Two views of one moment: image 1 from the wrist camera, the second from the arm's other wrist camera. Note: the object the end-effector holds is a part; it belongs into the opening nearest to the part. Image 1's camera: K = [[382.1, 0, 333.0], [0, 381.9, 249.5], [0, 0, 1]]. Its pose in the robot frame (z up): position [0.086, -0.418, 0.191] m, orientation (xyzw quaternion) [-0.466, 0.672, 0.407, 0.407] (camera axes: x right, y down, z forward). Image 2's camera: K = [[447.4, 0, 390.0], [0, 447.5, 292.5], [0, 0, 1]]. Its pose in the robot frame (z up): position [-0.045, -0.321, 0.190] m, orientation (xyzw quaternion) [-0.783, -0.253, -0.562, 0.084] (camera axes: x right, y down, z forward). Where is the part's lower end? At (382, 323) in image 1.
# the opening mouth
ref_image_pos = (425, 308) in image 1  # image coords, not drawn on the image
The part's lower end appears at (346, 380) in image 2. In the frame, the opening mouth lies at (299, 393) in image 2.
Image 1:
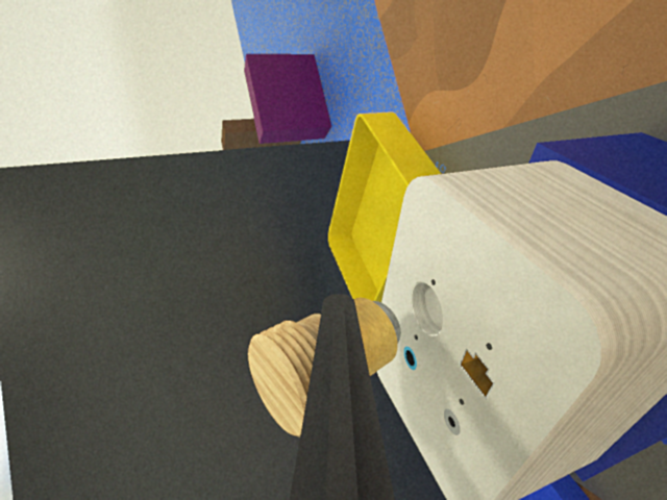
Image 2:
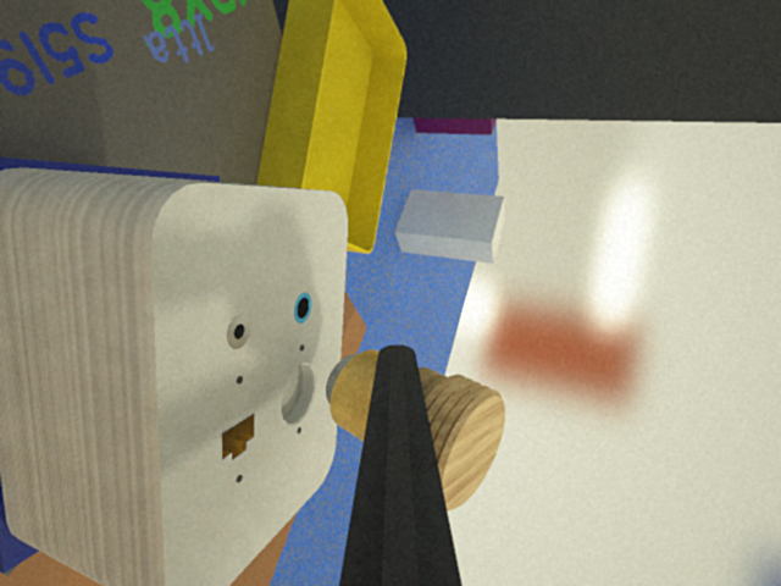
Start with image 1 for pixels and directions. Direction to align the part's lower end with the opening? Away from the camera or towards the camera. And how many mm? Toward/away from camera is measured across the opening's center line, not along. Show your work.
Image 1: tip at (382, 323), opening at (425, 308)
Image 2: tip at (346, 380), opening at (299, 393)
Let g be the gap along the axis, d the offset away from image 1's camera, and s the offset downward in image 1
s ≈ 1.2 mm
In image 1 it looks 15.9 mm out along the axis: 0.86 g + 0.51 d = 15.9
In image 2 it looks -7.4 mm across the axis (down is positive): -0.99 d - 0.13 s = -7.4
Solving: g = 14.1 mm, d = 7.3 mm
=> Towards, 7.3 mm
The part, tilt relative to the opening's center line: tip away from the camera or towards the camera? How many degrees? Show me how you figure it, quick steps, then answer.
If it were straight, the part would be seen about 66° from end-on
It's seen about 52° from end-on
Its back end leans 66 - 52 = 14° towards the camera, so its tip points away from the camera
=> Away, 14°
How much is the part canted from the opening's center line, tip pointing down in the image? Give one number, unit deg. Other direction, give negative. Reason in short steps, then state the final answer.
Tip at (382, 323)
30 mm back along its center line: (316, 362)
If it were straight, that would be at (302, 344)
The difference has a component of 19.9 px down in the image
At about 3.21 px/mm, that's 19.9 / 3.21 = 6.2 mm
Its back end leans asin(6.2 / 30) = 12° that way, so its tip points up in the image
=> -12
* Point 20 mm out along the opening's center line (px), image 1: (375, 321)
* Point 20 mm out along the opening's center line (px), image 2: (357, 409)
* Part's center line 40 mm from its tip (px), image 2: (456, 441)
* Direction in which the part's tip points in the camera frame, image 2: [-0.75, -0.26, 0.60]
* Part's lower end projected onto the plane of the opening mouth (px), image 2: (306, 370)
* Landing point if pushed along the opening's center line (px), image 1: (416, 314)
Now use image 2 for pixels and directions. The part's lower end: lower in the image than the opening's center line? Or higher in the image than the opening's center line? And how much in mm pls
Higher, 7.4 mm
